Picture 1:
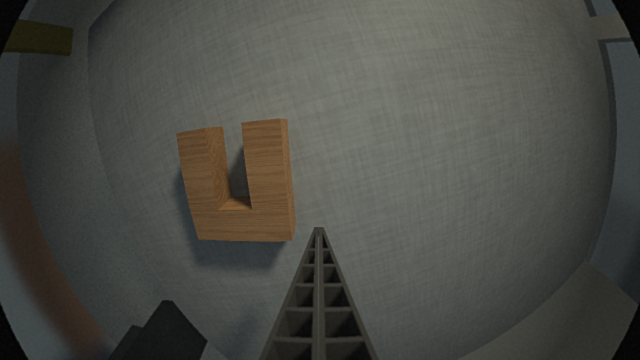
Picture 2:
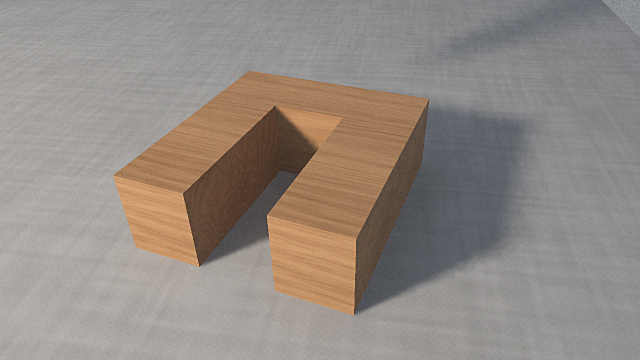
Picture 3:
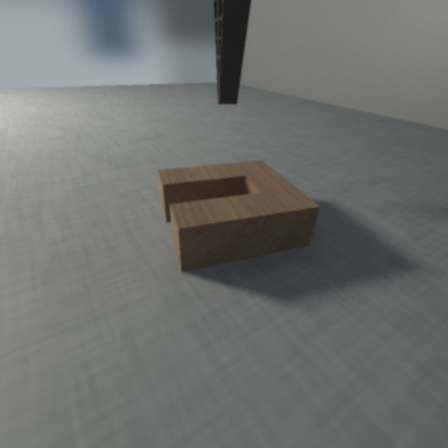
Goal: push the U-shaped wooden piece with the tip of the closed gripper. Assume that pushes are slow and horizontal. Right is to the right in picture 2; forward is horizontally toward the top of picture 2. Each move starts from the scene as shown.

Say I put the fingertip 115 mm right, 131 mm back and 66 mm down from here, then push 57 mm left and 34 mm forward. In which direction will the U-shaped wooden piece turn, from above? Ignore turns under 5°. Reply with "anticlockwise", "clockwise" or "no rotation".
clockwise

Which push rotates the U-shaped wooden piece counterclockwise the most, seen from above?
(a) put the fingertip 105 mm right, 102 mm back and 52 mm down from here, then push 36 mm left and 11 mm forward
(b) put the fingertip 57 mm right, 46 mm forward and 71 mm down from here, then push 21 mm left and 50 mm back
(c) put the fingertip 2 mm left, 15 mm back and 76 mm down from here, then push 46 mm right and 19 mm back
(b)

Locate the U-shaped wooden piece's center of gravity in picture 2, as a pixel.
[295, 162]

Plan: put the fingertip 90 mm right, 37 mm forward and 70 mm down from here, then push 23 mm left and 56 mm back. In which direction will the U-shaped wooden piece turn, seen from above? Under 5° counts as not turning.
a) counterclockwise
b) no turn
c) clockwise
b

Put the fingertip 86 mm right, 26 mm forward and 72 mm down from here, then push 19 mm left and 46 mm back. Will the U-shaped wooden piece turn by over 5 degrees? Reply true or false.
false

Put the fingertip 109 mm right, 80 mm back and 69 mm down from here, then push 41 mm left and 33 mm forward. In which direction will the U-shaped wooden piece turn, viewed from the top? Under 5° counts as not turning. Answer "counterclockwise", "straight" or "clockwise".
straight

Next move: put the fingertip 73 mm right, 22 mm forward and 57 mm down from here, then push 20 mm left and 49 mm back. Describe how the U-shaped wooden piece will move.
It slides, and turns counterclockwise by about 10° (seen from above).

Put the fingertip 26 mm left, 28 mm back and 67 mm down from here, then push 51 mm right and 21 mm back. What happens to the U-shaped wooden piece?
It slides, and turns counterclockwise by about 5° (seen from above).

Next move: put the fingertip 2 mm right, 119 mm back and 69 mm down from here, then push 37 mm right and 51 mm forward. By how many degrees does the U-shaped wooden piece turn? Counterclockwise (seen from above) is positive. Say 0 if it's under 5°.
0

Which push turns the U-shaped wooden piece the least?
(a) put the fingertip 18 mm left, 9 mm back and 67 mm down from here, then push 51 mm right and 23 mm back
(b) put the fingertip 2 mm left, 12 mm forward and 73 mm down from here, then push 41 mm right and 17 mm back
(a)

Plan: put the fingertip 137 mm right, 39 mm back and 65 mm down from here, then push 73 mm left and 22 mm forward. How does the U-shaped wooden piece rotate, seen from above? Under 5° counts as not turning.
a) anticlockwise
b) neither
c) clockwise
a

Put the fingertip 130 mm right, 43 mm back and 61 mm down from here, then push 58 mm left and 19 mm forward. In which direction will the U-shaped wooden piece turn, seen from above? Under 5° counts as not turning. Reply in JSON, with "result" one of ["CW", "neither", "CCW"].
{"result": "CCW"}

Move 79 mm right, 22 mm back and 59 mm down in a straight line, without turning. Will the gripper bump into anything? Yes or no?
Yes

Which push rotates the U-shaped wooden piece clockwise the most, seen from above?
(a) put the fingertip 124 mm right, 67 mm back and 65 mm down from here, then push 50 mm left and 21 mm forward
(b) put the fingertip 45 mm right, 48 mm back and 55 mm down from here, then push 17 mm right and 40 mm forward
(b)

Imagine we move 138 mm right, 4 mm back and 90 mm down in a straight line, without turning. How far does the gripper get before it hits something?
About 85 mm
